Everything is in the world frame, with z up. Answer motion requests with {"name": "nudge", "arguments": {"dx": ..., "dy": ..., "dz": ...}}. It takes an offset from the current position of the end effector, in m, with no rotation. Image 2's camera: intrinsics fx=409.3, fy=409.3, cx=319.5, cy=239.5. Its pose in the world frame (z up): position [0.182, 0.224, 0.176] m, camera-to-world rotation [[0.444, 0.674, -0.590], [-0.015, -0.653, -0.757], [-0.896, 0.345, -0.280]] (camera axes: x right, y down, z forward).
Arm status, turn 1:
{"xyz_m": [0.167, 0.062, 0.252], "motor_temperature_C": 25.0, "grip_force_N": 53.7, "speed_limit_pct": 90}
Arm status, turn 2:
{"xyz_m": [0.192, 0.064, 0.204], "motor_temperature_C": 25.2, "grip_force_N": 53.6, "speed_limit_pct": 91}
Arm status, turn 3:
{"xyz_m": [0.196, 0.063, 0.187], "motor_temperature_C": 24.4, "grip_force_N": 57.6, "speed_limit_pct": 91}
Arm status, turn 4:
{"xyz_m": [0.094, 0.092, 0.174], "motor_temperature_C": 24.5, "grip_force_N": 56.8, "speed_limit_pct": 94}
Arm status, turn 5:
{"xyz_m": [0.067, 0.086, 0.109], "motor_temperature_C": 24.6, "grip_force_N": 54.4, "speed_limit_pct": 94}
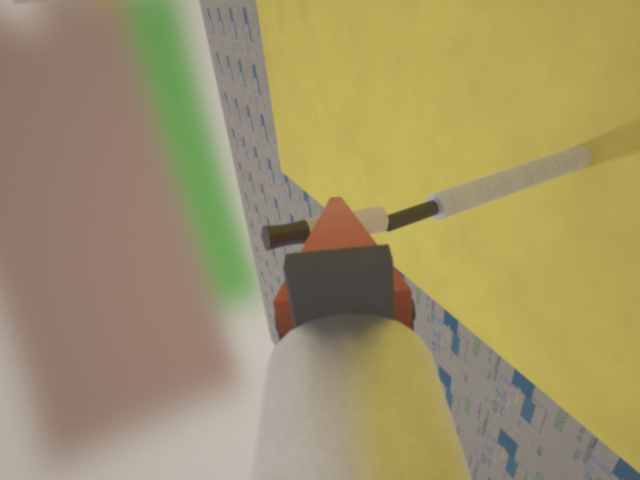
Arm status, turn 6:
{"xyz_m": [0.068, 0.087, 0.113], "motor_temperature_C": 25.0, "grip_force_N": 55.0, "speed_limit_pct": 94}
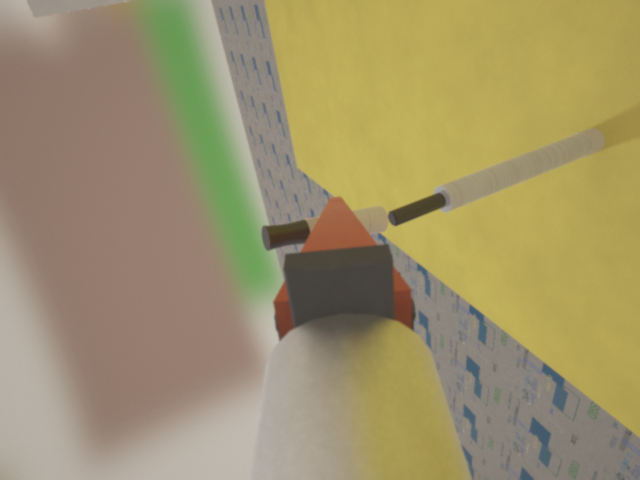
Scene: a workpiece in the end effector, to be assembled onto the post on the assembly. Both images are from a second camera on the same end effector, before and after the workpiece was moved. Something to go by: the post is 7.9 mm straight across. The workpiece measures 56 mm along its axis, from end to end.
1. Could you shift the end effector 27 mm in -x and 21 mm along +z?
{"name": "nudge", "arguments": {"dx": -0.027, "dy": 0.000, "dz": 0.021}}
